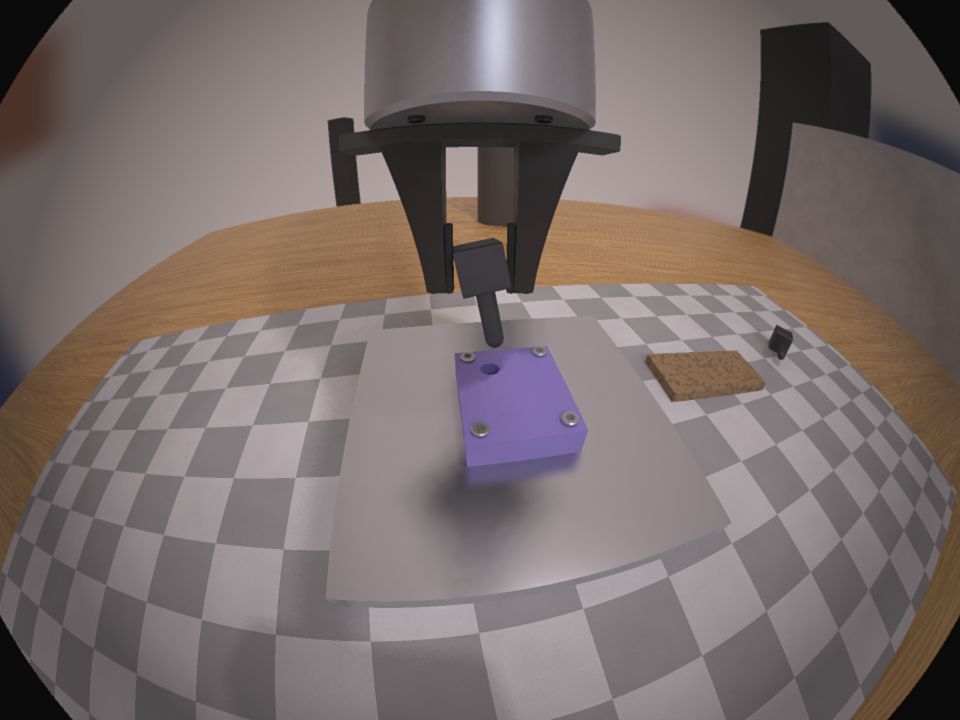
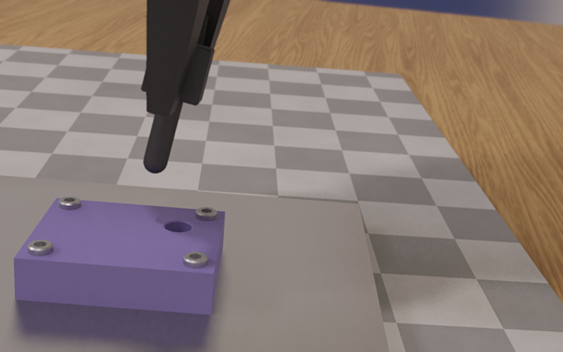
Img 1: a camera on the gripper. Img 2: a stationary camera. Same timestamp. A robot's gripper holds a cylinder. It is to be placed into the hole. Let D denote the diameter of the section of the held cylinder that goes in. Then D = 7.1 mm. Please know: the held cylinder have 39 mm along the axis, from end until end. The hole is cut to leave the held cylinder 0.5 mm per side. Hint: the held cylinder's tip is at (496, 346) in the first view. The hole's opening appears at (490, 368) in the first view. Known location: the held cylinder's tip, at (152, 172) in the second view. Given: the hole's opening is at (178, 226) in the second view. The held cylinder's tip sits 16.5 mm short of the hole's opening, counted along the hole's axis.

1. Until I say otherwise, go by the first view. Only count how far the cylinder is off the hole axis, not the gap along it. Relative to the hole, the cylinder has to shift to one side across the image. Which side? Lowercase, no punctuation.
left

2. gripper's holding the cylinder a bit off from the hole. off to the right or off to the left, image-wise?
to the right

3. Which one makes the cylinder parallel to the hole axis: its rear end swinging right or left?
Right

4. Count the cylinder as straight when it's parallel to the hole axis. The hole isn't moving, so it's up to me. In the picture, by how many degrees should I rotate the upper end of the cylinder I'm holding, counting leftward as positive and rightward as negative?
-12°

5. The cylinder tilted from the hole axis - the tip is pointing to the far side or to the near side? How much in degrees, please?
Near side, 9°

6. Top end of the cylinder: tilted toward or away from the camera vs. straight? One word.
away

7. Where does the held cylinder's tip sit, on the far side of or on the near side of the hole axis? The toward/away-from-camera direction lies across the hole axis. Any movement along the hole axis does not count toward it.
Near side

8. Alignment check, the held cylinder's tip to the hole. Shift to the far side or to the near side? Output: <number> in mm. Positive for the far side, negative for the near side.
8
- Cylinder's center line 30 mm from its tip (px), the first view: (480, 269)
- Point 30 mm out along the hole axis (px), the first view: (491, 304)
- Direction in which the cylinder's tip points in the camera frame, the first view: [0.20, 0.87, 0.45]
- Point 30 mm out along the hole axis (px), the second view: (182, 129)
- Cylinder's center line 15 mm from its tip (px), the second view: (165, 123)
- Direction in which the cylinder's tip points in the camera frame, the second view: [-0.27, 0.95, 0.16]
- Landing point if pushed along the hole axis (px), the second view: (150, 225)
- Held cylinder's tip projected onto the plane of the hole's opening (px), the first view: (495, 380)

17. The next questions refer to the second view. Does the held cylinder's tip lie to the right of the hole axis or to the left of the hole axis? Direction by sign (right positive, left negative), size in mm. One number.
-8

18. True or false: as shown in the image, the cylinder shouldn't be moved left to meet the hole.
True

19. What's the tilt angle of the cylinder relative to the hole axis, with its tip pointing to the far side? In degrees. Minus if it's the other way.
-9

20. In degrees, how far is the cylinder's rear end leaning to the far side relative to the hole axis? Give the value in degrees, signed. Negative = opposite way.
9

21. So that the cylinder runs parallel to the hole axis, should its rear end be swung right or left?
Left

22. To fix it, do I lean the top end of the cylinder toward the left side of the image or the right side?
Left side
